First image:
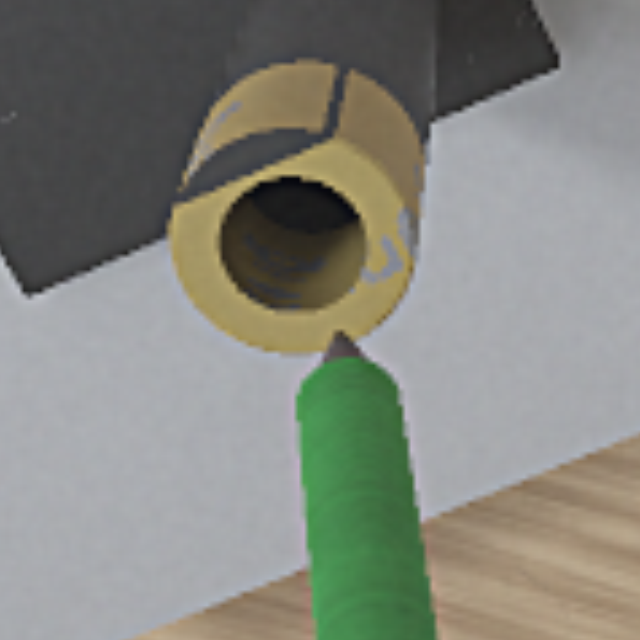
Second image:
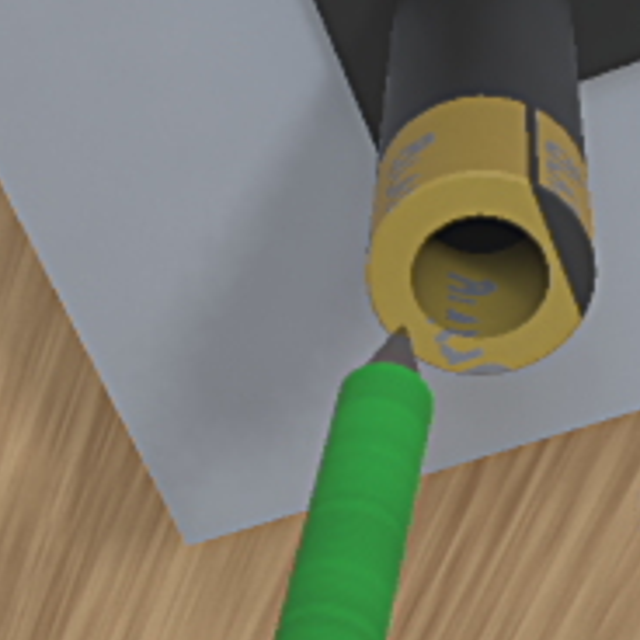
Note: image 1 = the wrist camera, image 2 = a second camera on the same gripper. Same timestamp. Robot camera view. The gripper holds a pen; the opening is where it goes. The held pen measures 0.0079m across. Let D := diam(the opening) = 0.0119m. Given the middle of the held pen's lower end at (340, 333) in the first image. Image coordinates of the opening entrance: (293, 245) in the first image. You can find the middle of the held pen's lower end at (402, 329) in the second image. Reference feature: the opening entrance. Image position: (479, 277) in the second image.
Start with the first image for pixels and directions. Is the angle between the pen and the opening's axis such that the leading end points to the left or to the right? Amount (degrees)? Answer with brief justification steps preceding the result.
Leading end at (340, 333)
30 mm back along its center line: (366, 553)
If it were straight, that would be at (309, 521)
The difference has a component of 63.1 px to the right
At about 14.84 px/mm, that's 63.1 / 14.84 = 4.3 mm
Its rear end leans asin(4.3 / 30) = 8° that way, so its leading end points to the left
=> Left, 8 degrees

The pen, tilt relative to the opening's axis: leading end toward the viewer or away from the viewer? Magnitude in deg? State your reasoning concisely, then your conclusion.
Leading end at (340, 333)
30 mm back along its center line: (366, 553)
If it were straight, that would be at (309, 521)
The difference has a component of 24.1 px away from the viewer
At about 12.86 px/mm, that's 24.1 / 12.86 = 1.9 mm
Its rear end leans asin(1.9 / 30) = 4° that way, so its leading end points toward the viewer
=> Toward, 4 degrees

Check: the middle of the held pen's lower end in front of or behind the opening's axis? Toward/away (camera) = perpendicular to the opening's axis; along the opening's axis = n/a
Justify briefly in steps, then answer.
The first image: leading end at (340, 333), opening at (293, 245)
The second image: leading end at (402, 329), opening at (479, 277)
Let g be the gap along the axis, d the offset away from the first image's camera, and s the offset to the right in the first image
s ≈ 5.0 mm
In the first image it looks 6.0 mm out along the axis: 0.4 g + 0.92 d - 0.03 s = 6.0
In the second image it looks 4.4 mm out along the axis: 0.45 g - 0.25 d + 0.86 s = 4.4
Solving: g = 3.2 mm, d = 5.3 mm
=> Behind
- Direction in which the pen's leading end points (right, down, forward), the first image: [-0.13, -0.46, 0.88]
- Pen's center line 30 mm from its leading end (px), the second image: (348, 557)
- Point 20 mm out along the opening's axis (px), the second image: (478, 393)
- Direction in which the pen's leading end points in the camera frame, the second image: [0.21, -0.61, 0.76]
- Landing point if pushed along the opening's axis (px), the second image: (403, 311)
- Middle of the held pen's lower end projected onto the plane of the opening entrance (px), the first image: (343, 316)
